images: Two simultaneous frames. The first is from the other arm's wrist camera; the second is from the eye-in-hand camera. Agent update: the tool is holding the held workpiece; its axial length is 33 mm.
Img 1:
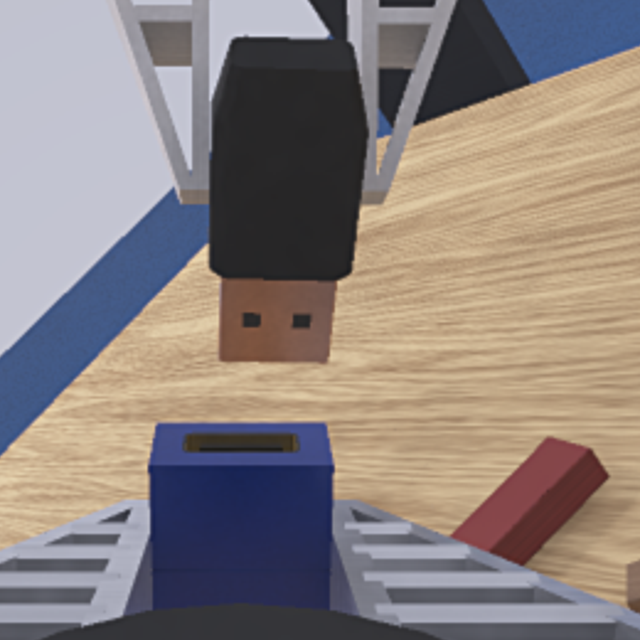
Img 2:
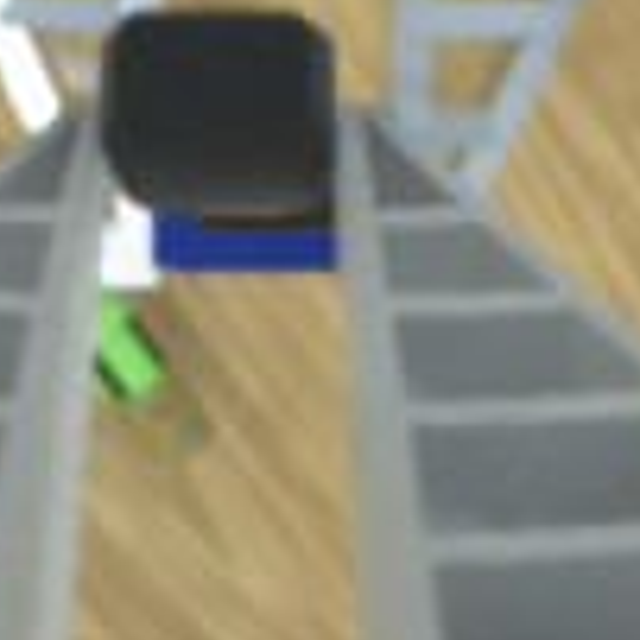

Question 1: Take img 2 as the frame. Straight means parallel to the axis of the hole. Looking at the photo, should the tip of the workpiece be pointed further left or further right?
It should be pointed further left.
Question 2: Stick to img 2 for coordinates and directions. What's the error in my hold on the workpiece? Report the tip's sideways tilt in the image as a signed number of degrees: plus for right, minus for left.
2°
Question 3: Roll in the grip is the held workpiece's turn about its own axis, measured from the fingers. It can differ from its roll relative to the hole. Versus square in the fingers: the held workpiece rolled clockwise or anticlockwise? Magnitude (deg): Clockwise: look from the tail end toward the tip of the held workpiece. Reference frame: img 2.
0 degrees
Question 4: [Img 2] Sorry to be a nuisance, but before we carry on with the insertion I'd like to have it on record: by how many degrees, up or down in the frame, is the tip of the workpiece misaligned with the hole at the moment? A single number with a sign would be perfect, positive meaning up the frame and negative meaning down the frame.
-19°
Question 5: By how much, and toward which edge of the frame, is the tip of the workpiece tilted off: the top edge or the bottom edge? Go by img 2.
19° toward the bottom edge
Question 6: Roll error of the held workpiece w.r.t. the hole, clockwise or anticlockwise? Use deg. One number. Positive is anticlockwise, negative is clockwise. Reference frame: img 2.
1
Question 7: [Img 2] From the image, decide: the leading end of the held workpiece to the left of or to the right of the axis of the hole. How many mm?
left, 3 mm
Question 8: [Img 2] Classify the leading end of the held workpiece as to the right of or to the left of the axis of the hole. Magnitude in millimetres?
left, 3 mm
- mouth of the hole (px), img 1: (241, 442)
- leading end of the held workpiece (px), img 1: (272, 351)
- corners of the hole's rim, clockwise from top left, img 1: (187, 434), (294, 434), (297, 451), (185, 451)
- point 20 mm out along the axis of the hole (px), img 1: (241, 272)
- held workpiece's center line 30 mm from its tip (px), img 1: (290, 88)
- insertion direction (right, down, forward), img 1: [0.00, 0.92, 0.39]
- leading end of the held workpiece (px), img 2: (232, 186)
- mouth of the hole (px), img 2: (274, 196)
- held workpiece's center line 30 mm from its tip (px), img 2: (215, 81)
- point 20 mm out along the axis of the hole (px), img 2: (280, 229)
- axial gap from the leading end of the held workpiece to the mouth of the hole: 12 mm
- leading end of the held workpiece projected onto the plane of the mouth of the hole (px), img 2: (232, 170)
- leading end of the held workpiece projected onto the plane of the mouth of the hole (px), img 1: (271, 450)
